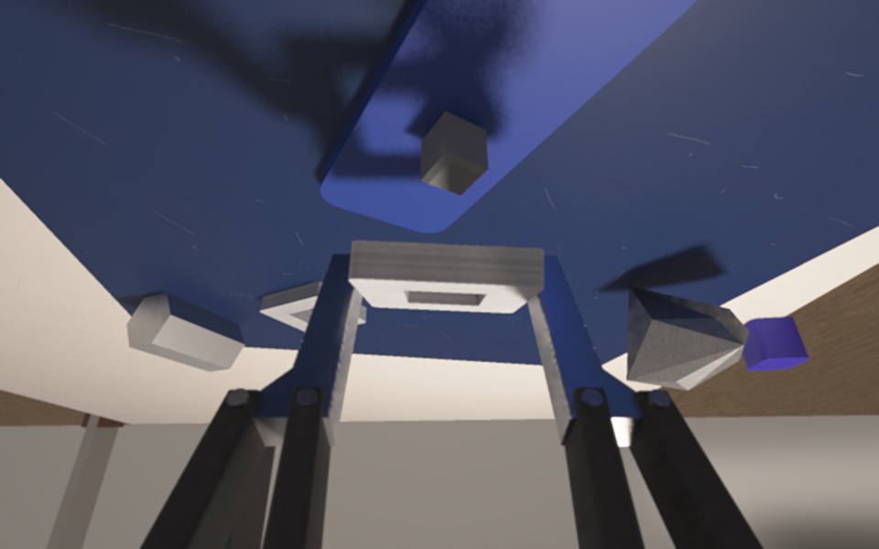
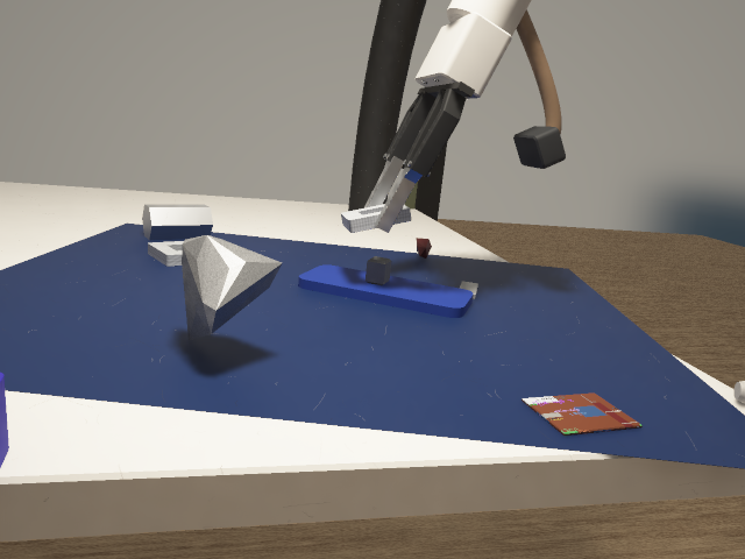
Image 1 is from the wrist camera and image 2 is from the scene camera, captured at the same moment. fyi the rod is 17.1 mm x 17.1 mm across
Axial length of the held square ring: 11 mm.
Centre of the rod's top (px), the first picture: [454, 179]
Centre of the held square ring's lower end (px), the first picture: [445, 266]
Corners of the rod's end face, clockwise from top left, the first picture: [448, 161], [480, 174], [459, 195], [428, 183]
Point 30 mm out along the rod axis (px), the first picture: [456, 254]
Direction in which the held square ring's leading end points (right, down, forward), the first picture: [0.04, -0.98, 0.21]
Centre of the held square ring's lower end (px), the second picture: [376, 222]
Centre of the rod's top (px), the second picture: [379, 258]
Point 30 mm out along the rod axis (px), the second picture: [383, 225]
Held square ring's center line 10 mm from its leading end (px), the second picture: [374, 211]
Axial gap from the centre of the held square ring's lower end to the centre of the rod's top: 30.9 mm
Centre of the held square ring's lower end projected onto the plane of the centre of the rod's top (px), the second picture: [372, 257]
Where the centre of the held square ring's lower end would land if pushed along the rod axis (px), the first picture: [444, 189]
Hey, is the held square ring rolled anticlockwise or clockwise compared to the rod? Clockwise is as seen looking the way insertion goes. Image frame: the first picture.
Anticlockwise
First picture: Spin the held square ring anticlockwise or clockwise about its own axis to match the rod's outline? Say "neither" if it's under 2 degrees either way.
Clockwise
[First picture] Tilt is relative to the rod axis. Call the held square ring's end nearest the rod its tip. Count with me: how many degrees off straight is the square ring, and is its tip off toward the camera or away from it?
15 degrees, toward the camera.
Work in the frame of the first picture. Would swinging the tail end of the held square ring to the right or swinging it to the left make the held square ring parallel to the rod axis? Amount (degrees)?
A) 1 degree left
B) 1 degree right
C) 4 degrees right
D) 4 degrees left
C
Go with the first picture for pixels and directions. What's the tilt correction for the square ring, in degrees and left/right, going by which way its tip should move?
4° left
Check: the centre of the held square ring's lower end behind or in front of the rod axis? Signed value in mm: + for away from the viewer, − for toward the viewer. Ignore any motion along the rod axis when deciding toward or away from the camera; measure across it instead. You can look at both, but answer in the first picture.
5.6
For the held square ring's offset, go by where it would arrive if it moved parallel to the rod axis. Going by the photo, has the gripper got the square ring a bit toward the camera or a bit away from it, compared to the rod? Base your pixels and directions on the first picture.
A bit away from the camera, 5.6 mm.
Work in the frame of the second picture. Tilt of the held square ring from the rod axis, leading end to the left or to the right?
Right
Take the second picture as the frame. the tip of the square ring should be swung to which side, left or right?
left
